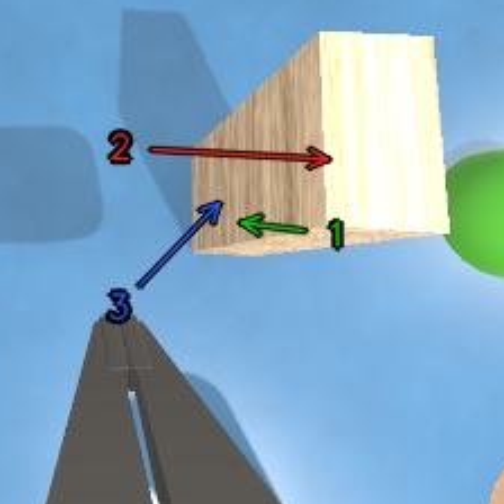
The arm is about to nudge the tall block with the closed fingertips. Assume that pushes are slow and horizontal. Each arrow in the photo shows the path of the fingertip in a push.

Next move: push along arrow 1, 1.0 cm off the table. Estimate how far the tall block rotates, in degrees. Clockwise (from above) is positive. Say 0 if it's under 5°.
28
